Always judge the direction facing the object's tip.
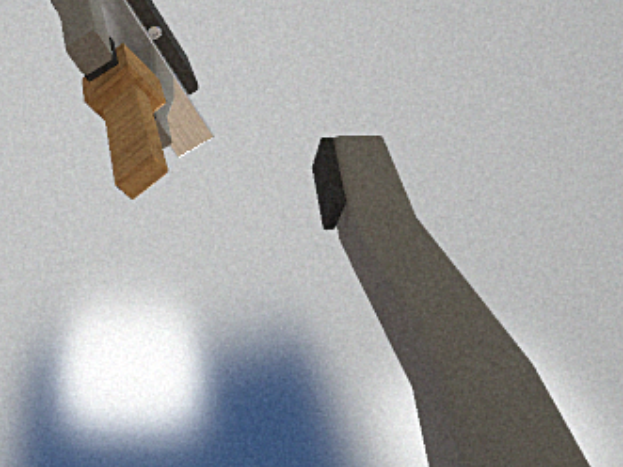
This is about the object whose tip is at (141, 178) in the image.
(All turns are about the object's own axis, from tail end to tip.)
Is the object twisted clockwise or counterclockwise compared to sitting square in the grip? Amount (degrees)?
Counterclockwise, 10°
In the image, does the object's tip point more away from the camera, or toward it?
Toward
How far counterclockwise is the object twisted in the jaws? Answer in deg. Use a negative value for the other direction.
10
